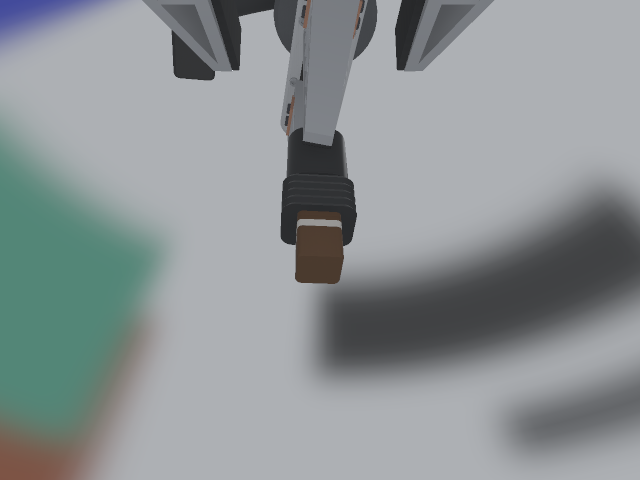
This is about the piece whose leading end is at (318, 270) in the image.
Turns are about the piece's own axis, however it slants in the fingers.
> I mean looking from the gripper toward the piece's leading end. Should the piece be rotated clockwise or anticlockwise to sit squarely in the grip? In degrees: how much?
6° anticlockwise
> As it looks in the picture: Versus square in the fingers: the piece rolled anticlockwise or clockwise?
anticlockwise
